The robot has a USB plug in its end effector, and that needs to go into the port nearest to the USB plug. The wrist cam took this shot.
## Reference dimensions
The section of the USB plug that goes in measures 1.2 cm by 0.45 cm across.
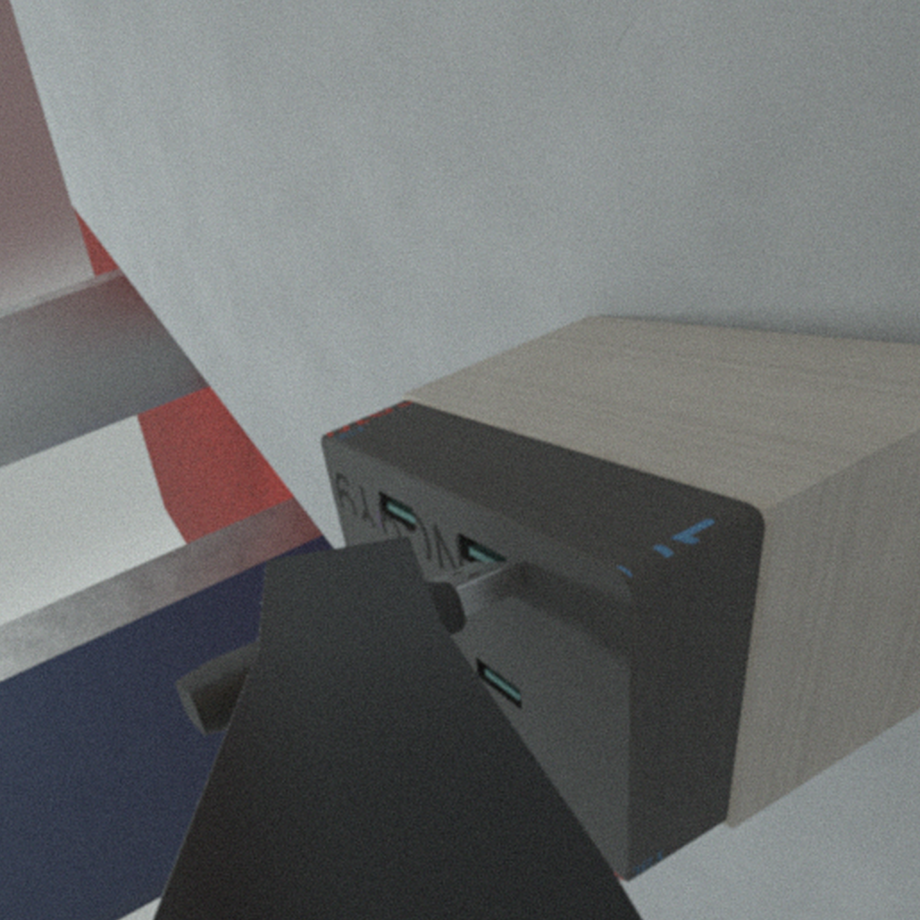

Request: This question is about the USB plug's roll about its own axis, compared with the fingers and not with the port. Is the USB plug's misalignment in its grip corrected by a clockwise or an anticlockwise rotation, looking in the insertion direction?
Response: Clockwise
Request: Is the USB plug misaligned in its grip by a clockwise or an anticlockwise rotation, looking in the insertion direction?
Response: Anticlockwise
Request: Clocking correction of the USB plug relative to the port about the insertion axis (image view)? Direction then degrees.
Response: CW 22 deg
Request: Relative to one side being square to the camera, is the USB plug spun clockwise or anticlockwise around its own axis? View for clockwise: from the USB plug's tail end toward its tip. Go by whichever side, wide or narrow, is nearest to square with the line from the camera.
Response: Clockwise
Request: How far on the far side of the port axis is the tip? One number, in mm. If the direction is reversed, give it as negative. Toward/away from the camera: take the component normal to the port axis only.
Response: -4.1
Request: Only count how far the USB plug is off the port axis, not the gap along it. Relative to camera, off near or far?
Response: Near
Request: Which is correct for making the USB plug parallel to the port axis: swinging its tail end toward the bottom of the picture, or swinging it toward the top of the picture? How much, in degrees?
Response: Down, 3°
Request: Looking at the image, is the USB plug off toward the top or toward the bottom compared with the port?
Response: It's off toward the bottom of the image.
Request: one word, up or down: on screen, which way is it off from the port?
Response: down
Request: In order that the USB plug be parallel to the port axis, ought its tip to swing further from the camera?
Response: No
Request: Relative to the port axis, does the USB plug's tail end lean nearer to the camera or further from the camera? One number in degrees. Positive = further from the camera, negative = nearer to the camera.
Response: -3
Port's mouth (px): (483, 557)
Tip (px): (499, 575)
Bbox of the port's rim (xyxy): [457, 531, 509, 585]
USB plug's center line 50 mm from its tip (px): (198, 703)
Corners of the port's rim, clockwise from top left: (457, 531), (507, 557), (509, 585), (461, 558)
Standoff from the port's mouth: 1.1 mm
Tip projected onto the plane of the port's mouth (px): (505, 572)
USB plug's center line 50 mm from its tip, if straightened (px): (205, 721)
